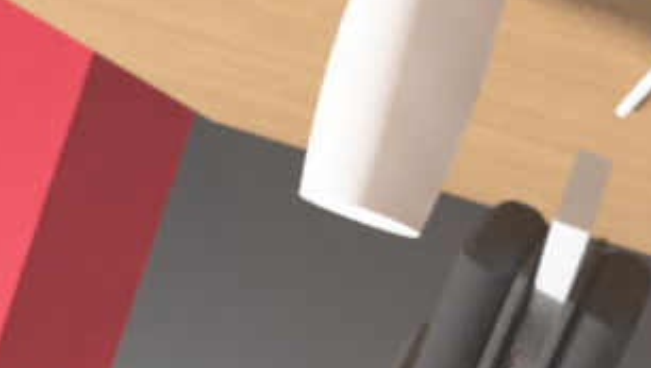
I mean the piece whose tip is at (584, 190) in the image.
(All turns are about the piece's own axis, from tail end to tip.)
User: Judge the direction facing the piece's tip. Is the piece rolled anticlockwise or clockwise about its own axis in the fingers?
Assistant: Anticlockwise
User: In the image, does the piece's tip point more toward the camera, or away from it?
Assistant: Toward
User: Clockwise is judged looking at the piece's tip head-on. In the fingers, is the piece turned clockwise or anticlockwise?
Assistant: Anticlockwise
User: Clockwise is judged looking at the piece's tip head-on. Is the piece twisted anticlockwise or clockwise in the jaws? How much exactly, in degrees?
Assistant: Anticlockwise, 7°
